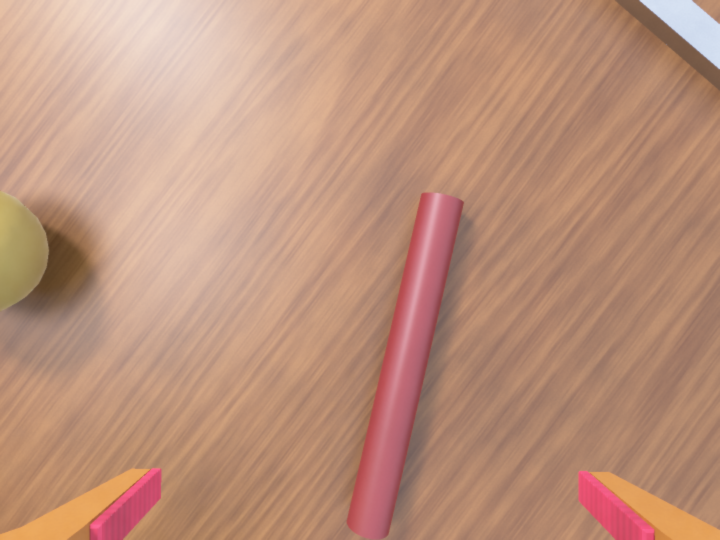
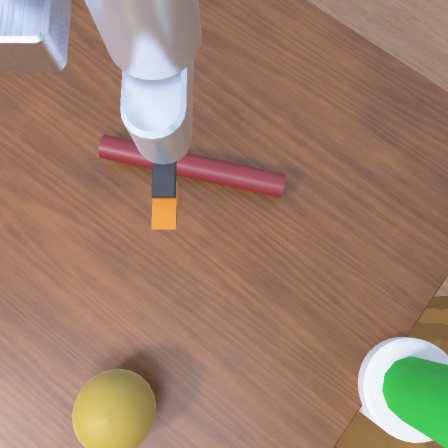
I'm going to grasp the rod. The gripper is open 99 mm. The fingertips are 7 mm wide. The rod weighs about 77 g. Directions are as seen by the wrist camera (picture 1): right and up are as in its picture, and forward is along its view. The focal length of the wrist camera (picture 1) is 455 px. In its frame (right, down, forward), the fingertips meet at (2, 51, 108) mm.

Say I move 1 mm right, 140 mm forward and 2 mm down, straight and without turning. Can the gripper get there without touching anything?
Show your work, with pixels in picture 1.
Path of the gripper's tip: (368, 484) to (366, 367)
Height above the table: 158 mm to 18 mm
Nothing is in the way.
Answer: Yes.
